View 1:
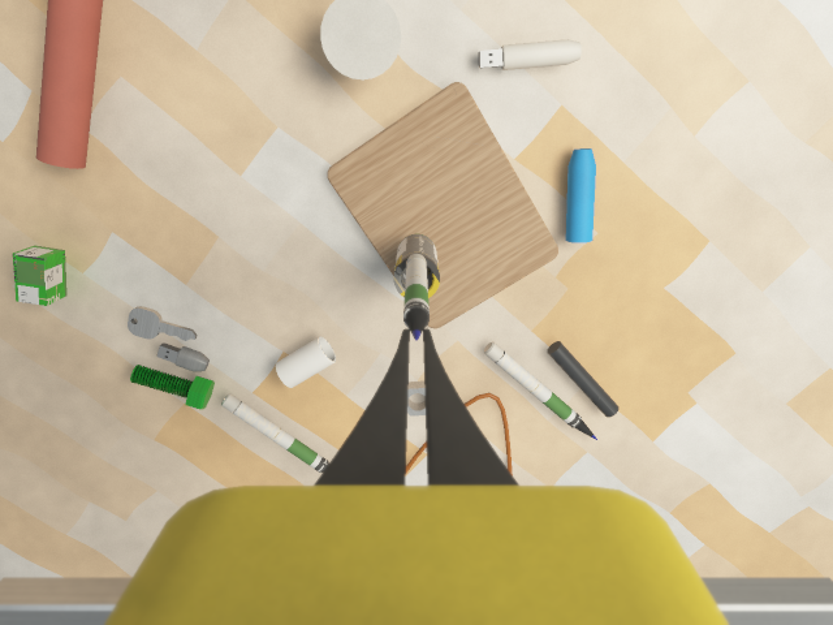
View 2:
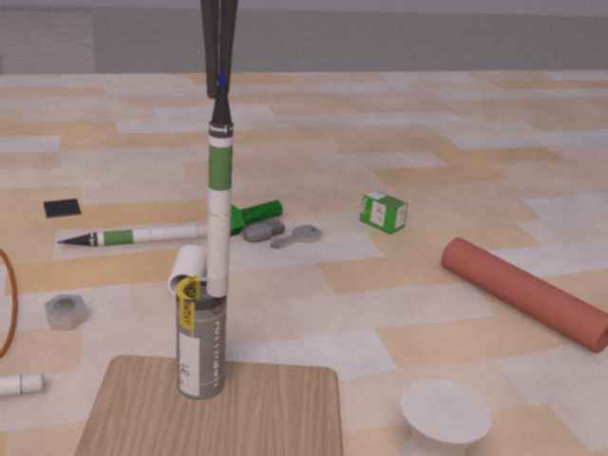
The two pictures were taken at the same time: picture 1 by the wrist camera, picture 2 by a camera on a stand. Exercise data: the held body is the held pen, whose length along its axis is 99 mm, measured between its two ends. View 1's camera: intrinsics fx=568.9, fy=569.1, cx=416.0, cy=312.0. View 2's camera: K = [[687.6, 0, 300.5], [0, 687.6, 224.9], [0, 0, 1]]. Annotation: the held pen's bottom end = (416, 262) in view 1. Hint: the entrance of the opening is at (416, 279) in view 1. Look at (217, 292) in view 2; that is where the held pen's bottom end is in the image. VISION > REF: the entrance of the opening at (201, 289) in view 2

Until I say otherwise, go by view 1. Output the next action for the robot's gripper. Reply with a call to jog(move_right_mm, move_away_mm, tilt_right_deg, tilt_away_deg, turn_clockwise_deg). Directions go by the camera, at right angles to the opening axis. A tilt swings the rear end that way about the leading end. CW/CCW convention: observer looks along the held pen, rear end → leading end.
jog(0.2, 8.8, 0, 0, 0)
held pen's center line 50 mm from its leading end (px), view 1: (416, 293)
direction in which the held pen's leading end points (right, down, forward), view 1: [0.00, -0.33, 0.94]
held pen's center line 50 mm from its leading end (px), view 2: (219, 189)
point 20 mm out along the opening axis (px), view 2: (202, 250)
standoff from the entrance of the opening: 2 mm
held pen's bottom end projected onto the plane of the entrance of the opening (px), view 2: (217, 295)
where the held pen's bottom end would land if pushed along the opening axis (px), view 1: (416, 261)
